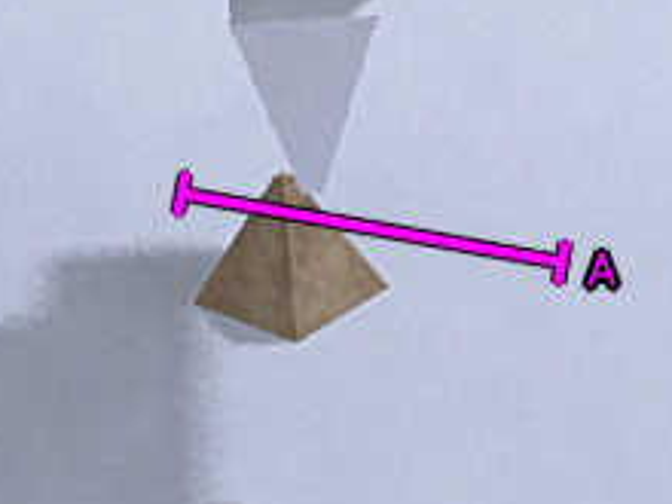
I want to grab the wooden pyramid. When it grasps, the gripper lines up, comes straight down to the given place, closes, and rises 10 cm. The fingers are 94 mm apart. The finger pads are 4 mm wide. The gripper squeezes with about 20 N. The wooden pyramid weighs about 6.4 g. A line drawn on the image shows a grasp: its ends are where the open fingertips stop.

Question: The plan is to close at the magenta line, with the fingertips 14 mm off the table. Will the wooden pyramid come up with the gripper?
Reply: No
